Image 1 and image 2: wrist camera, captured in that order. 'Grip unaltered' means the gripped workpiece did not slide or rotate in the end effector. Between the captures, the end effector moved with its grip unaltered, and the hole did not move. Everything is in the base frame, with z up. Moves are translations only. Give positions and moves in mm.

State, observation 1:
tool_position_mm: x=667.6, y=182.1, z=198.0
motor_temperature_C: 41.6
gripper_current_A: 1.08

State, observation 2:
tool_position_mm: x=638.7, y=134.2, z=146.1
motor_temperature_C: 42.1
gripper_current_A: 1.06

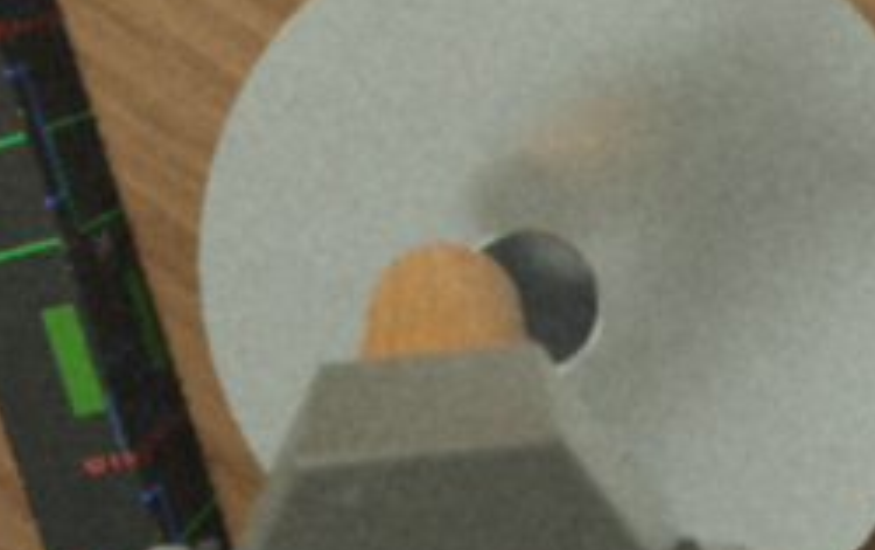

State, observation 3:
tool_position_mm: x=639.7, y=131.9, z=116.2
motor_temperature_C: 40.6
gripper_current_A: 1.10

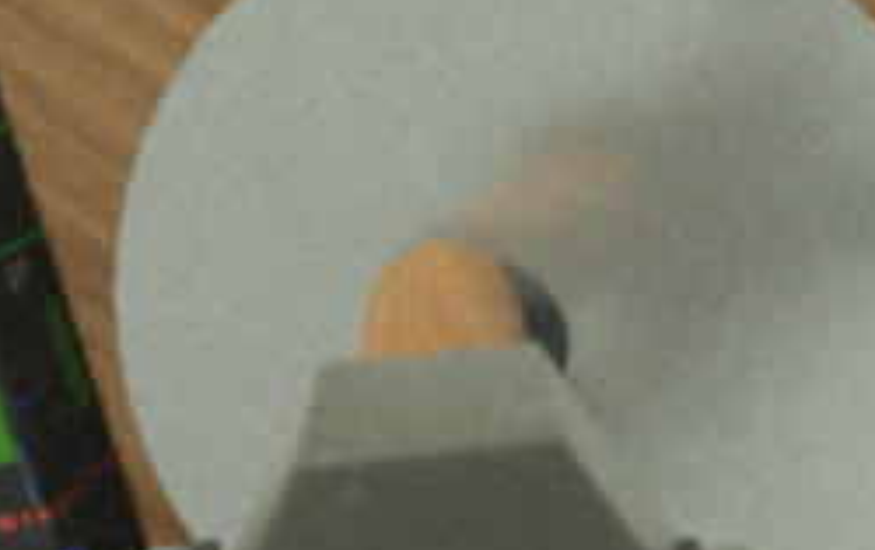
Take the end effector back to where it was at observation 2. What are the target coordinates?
x=638.7, y=134.2, z=146.1
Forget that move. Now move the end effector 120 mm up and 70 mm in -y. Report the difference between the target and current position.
x=0.0, y=-70.0, z=120.0
